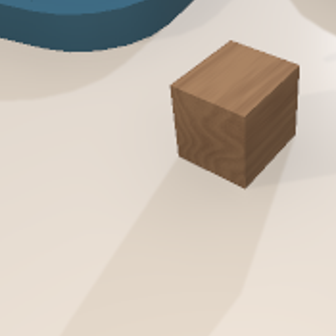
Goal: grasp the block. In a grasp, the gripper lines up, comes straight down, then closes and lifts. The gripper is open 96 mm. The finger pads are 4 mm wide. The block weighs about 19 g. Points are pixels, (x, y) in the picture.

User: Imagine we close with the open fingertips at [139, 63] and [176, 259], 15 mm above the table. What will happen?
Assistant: The fingers miss it, and close on air.
